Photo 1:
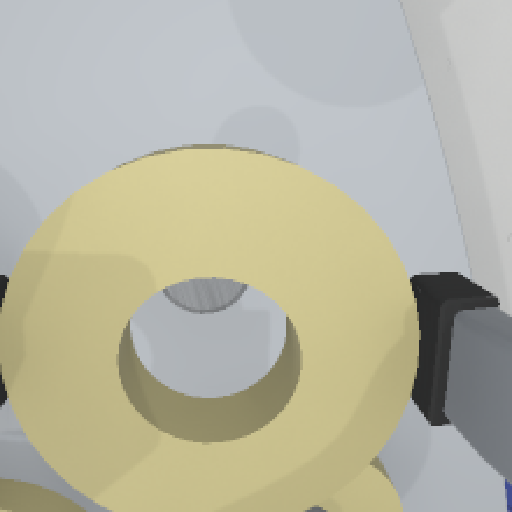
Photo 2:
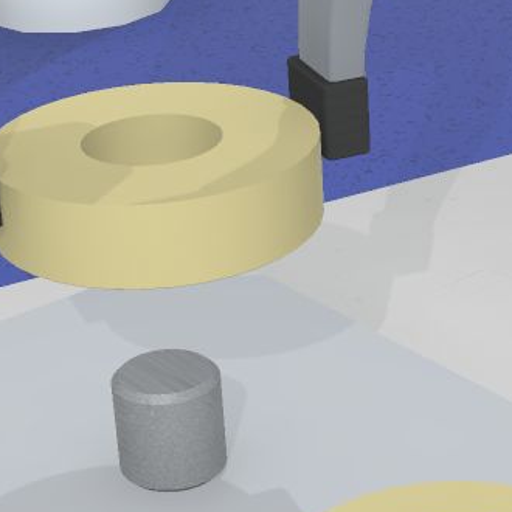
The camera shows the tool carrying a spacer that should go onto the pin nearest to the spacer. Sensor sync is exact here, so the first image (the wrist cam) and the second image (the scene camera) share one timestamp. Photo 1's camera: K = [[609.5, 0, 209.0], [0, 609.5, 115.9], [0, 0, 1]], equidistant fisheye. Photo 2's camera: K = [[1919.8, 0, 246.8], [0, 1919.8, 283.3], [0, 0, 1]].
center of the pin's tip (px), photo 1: (203, 269)
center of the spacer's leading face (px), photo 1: (208, 328)
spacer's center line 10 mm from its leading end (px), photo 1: (209, 350)
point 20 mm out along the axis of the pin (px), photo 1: (202, 296)
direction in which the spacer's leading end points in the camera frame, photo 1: [-0.01, 0.01, 1.00]
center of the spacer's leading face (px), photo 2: (158, 219)
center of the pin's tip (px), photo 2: (165, 371)
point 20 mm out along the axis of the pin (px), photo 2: (156, 276)
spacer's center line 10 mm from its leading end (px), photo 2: (154, 167)
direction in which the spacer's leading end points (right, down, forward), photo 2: [0.06, 0.90, 0.43]
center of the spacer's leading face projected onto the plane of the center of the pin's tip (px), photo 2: (173, 374)
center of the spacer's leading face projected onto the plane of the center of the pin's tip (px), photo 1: (208, 278)
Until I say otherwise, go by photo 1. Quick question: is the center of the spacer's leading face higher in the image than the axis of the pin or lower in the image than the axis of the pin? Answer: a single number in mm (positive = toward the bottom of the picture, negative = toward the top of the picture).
+1.9
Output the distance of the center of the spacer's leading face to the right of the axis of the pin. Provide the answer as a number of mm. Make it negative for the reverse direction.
+1.0
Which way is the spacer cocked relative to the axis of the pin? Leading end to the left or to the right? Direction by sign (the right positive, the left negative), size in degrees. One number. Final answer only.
0
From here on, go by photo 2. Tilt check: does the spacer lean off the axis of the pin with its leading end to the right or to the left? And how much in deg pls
0°
